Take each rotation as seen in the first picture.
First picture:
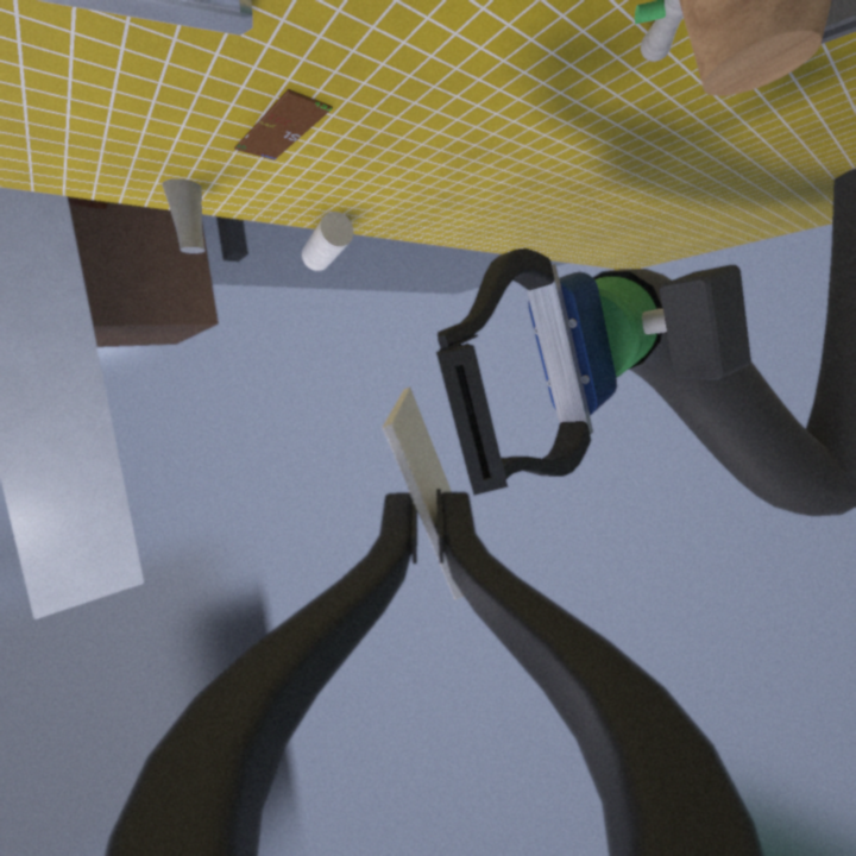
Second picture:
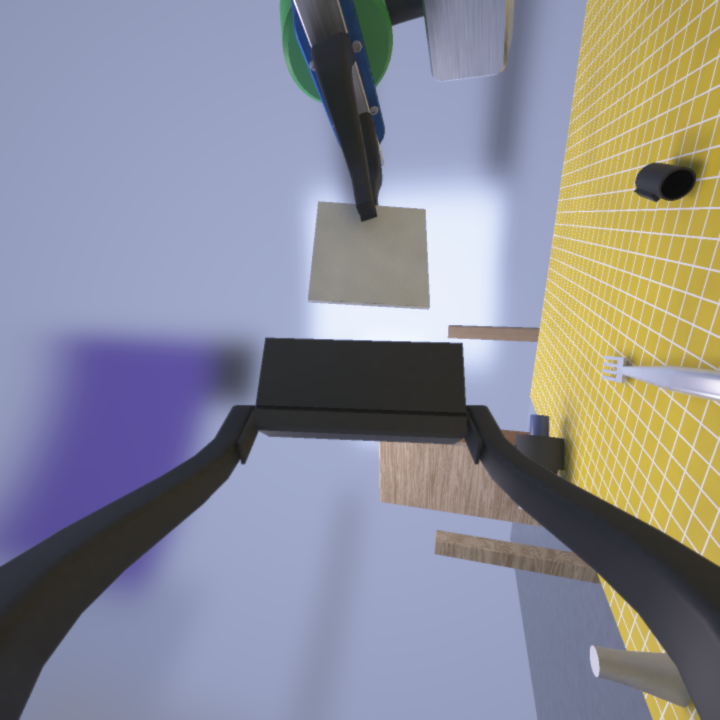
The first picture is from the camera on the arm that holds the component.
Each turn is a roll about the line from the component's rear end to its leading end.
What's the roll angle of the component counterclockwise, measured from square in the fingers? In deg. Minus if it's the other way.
20

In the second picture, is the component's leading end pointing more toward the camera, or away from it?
toward
